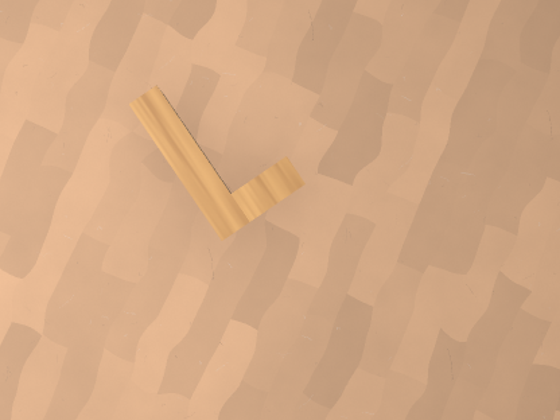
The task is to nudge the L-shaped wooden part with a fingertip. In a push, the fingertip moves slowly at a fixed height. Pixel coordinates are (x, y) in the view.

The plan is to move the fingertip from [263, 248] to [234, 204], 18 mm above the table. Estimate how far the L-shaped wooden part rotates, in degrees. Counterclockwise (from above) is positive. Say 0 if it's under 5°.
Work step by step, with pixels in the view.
In the view, it goes mostly up.
The center of mass is at [213, 172].
The push's line passes through the center of mass.
Pushing up, through the center of mass, slides it with almost no turn.
Answer: 0
